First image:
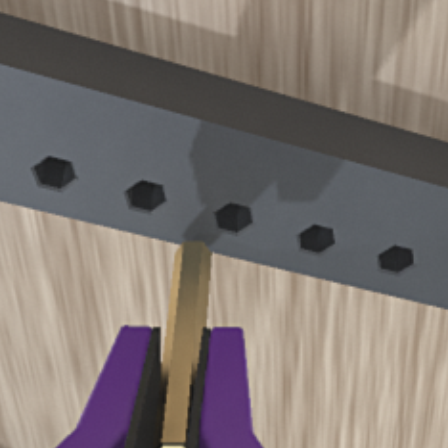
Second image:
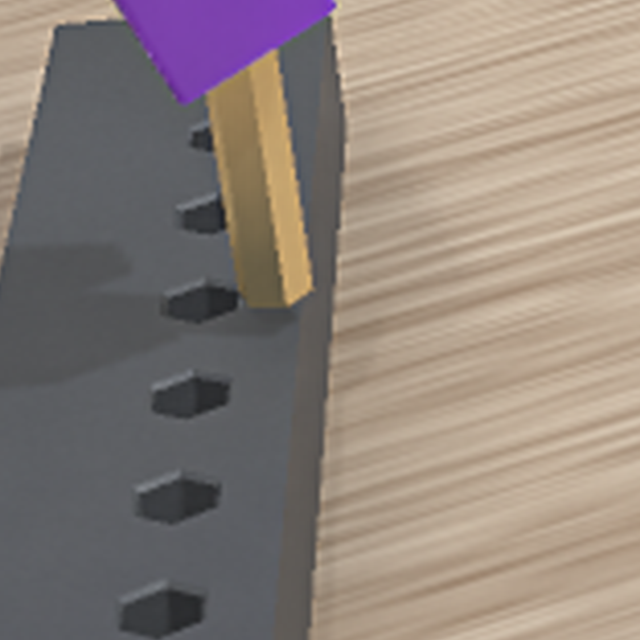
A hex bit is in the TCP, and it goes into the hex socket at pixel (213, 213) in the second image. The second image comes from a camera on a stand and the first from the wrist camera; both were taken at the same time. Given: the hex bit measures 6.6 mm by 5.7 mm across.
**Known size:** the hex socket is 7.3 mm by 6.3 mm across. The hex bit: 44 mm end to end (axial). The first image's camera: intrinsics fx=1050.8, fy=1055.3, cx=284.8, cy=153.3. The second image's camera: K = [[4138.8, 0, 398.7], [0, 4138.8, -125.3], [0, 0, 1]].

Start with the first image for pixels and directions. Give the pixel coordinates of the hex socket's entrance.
[317, 240]
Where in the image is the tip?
[193, 251]
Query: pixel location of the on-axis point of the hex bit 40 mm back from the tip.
[176, 435]
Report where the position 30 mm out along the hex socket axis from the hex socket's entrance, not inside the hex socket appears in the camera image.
[332, 369]
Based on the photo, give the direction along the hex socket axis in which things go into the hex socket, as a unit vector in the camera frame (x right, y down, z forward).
[-0.06, -0.62, 0.79]
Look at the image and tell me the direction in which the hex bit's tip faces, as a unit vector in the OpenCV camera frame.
[0.00, -0.60, 0.80]
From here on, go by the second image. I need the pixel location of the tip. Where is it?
[275, 292]
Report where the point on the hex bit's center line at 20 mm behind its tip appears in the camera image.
[243, 88]
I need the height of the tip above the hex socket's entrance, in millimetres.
2.8 mm
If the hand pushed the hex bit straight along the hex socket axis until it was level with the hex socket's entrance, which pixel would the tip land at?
[280, 320]
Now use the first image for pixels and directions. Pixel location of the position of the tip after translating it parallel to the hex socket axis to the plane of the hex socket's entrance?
[193, 240]
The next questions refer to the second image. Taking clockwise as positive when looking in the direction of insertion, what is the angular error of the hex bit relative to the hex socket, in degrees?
-19.9°
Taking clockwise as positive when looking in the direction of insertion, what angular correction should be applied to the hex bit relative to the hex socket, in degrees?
19.9°
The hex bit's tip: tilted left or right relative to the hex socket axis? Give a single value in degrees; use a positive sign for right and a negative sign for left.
0.3
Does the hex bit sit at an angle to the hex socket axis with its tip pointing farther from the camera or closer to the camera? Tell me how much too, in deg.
farther, 3.2 degrees
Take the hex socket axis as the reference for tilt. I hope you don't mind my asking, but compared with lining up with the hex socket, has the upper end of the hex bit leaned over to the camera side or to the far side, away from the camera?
Camera side
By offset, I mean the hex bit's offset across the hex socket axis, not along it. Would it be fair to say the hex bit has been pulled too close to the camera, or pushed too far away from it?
pulled
